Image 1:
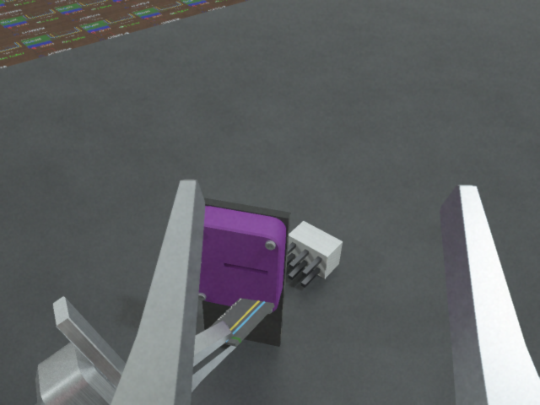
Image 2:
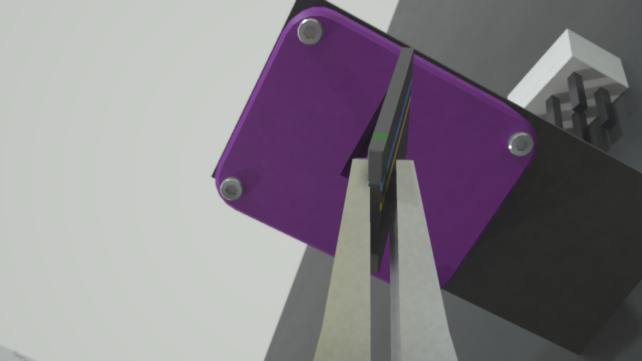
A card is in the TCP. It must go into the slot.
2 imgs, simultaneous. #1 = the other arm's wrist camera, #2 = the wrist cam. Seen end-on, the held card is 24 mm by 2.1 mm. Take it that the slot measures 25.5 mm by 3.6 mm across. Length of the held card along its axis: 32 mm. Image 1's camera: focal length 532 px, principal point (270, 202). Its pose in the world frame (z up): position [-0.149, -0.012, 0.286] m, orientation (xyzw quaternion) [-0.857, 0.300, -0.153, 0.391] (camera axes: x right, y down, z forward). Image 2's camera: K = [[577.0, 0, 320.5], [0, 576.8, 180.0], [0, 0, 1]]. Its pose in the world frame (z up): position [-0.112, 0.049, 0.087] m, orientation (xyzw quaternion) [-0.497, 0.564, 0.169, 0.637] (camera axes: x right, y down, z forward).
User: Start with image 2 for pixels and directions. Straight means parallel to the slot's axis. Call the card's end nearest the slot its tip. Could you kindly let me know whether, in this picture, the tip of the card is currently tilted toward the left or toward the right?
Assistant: The tip is tilted toward the right.
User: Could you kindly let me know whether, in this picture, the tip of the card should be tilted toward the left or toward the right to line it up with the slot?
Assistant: The tip should be tilted toward the left.
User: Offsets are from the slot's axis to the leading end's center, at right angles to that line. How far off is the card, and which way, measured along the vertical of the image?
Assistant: 10.9 mm toward the top
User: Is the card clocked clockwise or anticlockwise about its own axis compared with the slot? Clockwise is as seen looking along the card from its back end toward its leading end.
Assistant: Anticlockwise
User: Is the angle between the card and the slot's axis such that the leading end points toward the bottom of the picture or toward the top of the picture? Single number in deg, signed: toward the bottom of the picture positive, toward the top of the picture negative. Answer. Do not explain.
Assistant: -19
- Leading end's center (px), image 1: (257, 301)
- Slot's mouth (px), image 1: (245, 269)
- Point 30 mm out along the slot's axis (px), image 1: (231, 310)
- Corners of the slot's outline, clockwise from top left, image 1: (224, 262), (268, 271), (267, 275), (224, 267)
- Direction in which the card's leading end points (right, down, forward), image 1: [0.58, -0.47, 0.66]
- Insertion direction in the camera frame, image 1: [0.22, -0.63, 0.75]
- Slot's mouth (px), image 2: (372, 132)
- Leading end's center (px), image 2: (404, 106)
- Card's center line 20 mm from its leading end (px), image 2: (387, 168)
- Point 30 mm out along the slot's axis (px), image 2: (381, 174)
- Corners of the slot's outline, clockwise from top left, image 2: (393, 79), (407, 87), (352, 181), (339, 174)
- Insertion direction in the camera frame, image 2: [0.03, -0.34, 0.94]
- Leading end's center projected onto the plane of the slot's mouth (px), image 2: (394, 85)
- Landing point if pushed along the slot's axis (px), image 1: (266, 271)
